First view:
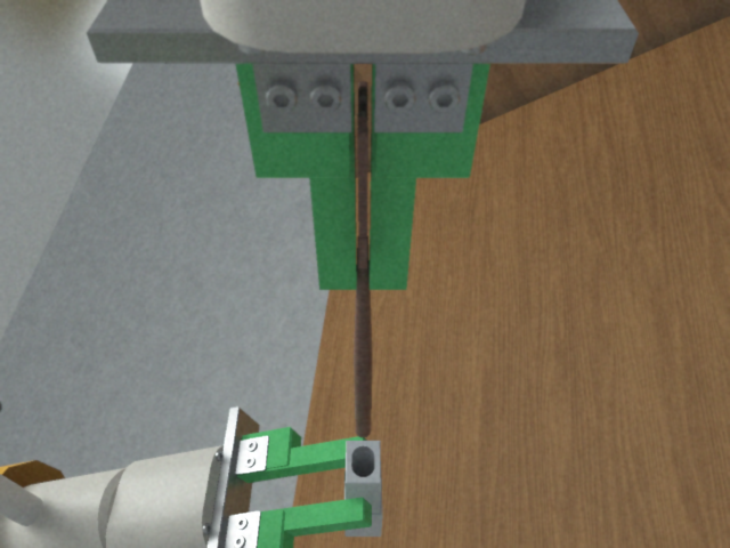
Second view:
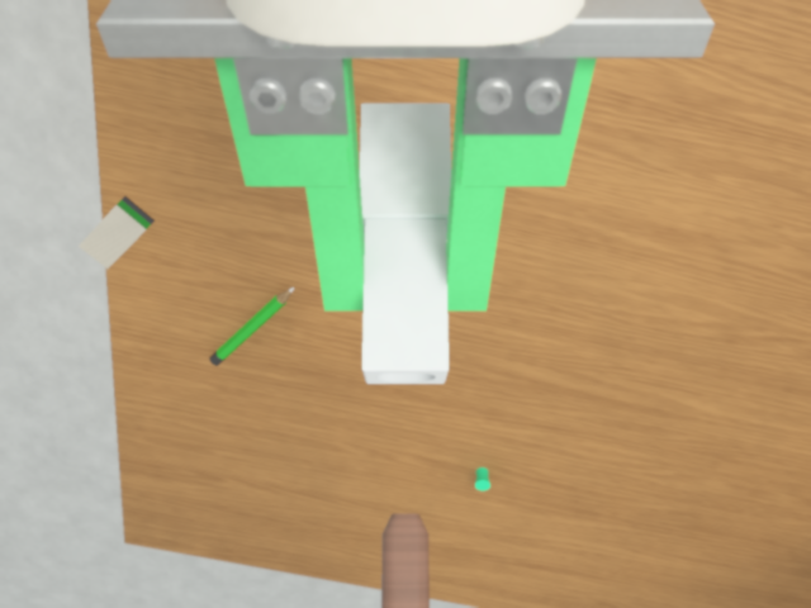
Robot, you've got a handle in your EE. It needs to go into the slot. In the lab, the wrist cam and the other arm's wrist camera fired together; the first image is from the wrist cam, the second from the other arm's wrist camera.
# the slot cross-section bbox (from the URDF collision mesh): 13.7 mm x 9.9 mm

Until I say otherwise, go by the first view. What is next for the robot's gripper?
It's lined up and straight, so push it straight in.
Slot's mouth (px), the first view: [363, 461]
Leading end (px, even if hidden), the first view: [363, 430]
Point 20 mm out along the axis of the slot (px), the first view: [363, 441]
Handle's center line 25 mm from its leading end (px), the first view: [363, 398]
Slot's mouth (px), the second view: [405, 377]
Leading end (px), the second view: [405, 513]
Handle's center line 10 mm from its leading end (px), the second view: [405, 564]
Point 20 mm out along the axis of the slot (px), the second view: [405, 468]
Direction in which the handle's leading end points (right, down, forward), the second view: [0.00, -0.95, 0.31]
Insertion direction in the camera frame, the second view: [0.00, -0.95, 0.31]
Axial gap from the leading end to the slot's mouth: 29.5 mm
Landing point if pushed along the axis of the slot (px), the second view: [405, 377]
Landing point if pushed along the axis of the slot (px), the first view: [363, 461]
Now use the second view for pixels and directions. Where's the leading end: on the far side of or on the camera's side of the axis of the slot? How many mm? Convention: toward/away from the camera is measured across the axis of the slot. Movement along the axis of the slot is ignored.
0.0 mm
